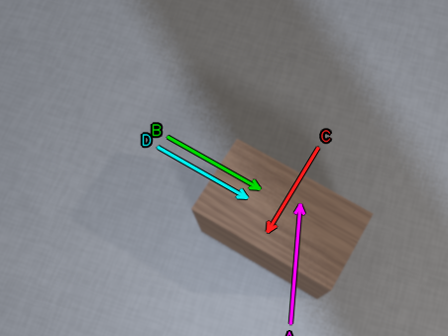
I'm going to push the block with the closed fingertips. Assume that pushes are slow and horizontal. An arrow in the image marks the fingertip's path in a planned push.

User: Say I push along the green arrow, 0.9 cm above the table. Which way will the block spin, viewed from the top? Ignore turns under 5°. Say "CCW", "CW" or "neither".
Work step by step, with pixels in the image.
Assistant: The push goes from (168, 137) to (258, 188).
In the image, it goes mostly right.
The center of mass is at (279, 223). Projected to the push's height, it's at (277, 229).
The push's line passes above the center of mass.
Pushing right, above the center of mass, turns it clockwise.
Answer: CW
